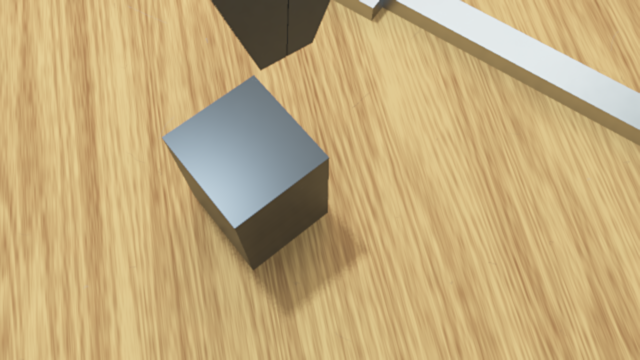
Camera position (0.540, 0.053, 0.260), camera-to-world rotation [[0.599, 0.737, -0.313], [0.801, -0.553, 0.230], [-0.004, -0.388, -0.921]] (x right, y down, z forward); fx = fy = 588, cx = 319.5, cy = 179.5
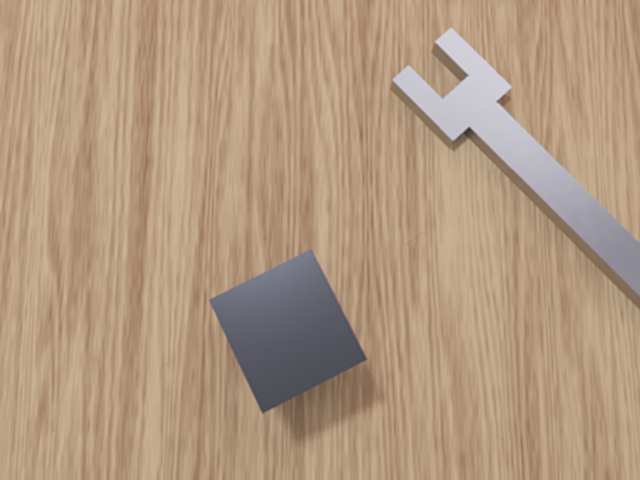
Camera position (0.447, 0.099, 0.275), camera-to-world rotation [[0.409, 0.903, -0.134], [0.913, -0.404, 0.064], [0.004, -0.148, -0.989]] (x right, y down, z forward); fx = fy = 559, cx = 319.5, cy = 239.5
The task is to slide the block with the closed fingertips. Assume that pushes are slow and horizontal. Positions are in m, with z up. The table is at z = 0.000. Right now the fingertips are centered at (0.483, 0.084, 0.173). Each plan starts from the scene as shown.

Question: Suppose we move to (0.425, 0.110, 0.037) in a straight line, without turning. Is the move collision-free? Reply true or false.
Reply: false

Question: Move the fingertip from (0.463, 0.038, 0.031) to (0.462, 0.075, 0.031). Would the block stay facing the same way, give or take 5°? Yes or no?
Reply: No

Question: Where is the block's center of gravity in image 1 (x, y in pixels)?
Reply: (253, 178)

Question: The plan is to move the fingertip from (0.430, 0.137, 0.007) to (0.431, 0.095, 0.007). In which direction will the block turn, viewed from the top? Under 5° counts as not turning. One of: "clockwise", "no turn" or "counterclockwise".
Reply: counterclockwise

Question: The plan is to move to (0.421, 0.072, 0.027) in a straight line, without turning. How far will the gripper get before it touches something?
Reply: About 0.124 m

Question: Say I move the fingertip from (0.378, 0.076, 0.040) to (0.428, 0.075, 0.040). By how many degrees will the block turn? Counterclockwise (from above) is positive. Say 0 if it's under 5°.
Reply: 6

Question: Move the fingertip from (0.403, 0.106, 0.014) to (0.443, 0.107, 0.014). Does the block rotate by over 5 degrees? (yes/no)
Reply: yes

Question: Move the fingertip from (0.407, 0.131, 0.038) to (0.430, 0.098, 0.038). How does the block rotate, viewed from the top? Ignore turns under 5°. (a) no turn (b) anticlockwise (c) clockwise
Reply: b
